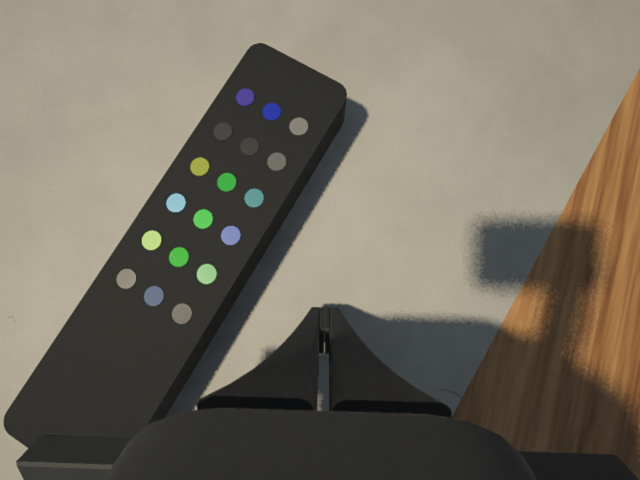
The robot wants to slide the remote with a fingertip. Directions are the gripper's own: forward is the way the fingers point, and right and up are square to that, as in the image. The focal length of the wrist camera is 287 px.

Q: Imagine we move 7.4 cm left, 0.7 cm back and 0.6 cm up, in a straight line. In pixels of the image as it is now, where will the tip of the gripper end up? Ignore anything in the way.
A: (123, 308)

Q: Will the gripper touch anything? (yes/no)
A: yes
